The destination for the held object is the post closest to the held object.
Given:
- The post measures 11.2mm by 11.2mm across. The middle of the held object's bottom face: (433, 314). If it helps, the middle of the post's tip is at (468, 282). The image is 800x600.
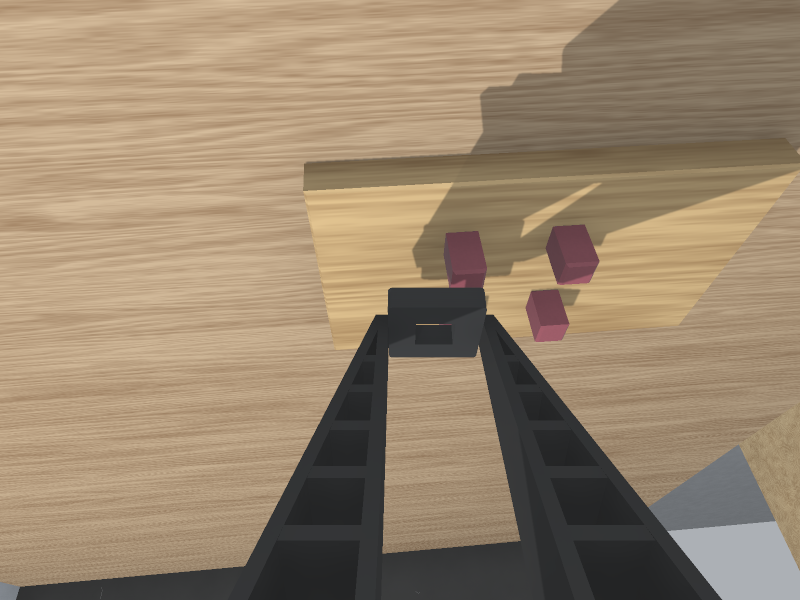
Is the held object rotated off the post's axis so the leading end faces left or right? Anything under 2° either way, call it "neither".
right
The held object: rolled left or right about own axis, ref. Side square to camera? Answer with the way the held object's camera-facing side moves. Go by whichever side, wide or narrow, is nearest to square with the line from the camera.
right
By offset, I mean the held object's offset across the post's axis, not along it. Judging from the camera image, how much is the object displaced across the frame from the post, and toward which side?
12.8 mm toward the left
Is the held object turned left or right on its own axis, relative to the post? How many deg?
0°
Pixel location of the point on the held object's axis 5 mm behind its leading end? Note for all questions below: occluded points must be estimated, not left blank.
(434, 327)
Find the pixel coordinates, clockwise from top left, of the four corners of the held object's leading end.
(387, 286), (485, 286), (473, 338), (389, 338)
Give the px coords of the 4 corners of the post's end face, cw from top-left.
(455, 274), (484, 272), (480, 290), (453, 292)
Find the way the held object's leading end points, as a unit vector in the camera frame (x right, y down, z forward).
[0.00, -0.81, 0.59]
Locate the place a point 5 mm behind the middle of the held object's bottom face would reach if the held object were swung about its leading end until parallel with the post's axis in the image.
(435, 327)
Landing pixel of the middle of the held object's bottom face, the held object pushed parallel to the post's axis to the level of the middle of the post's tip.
(430, 290)
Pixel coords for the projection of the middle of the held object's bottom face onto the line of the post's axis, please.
(473, 306)
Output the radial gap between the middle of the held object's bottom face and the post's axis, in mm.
12.8 mm
